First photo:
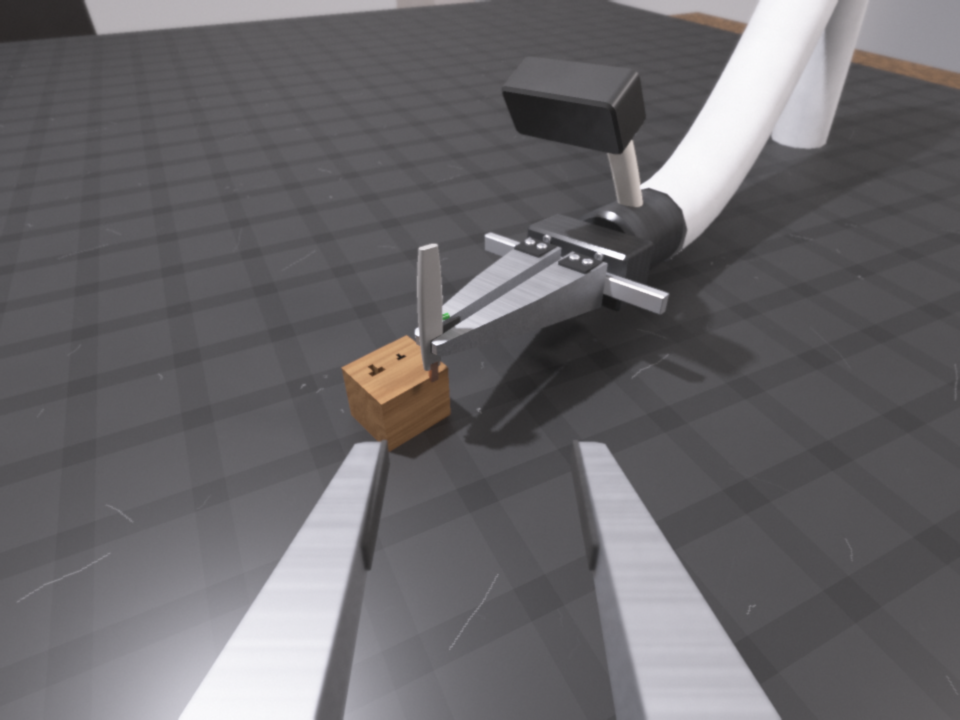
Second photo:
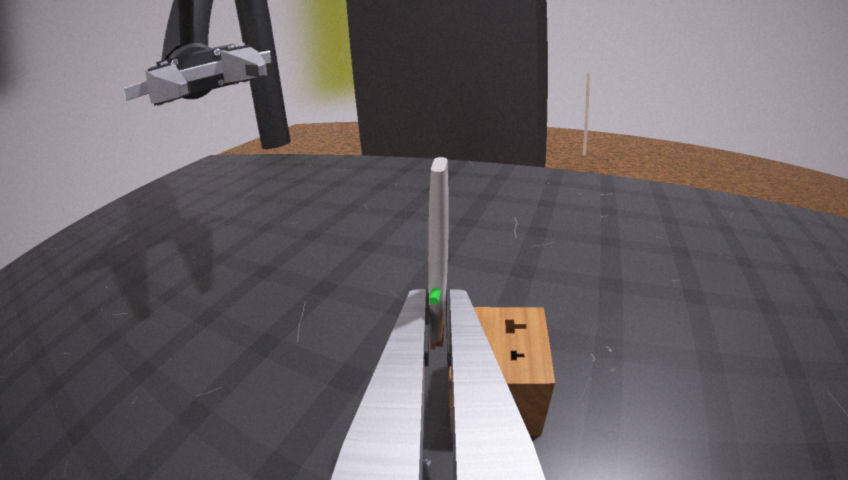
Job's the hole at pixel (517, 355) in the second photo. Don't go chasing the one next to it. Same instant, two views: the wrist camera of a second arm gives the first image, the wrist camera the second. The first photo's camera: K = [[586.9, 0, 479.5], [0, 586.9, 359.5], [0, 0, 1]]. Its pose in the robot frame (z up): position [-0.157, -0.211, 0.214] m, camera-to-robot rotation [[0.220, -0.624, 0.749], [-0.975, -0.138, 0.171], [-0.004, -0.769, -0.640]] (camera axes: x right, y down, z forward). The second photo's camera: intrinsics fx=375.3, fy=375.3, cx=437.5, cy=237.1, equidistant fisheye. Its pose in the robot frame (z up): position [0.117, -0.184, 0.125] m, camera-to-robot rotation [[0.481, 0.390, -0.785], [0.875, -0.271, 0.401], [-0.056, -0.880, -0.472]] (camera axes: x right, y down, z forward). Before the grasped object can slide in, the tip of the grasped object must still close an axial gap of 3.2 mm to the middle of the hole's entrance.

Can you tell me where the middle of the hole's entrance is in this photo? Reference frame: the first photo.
(399, 356)
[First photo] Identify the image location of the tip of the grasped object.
(432, 379)
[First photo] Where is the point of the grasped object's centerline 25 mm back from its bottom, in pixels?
(430, 332)
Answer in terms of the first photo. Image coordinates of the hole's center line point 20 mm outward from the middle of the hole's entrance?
(395, 323)
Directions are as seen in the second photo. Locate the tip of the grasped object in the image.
(437, 345)
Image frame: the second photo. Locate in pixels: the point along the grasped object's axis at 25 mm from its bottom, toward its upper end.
(438, 290)
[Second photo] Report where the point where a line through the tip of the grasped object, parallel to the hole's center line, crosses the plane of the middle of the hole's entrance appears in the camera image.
(438, 351)
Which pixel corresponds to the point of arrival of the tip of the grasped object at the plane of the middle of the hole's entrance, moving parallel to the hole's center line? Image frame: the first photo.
(432, 384)
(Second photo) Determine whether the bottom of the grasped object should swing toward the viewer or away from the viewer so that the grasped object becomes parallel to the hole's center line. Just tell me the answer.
Toward
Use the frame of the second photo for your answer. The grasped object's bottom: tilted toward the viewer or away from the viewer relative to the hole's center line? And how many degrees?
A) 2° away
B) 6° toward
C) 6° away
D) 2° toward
C
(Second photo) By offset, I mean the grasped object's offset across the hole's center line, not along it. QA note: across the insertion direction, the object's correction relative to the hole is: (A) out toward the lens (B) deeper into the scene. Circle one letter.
A
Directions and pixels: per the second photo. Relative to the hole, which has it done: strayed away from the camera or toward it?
away
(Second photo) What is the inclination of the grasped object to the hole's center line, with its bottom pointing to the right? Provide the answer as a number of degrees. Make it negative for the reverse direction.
-4
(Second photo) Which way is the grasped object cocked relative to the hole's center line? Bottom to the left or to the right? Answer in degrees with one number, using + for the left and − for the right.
4
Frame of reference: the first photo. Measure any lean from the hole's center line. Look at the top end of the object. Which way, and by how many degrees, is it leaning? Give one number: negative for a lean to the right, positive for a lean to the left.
-2°
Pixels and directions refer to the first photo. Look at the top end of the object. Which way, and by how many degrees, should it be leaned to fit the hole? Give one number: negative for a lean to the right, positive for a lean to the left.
+2°
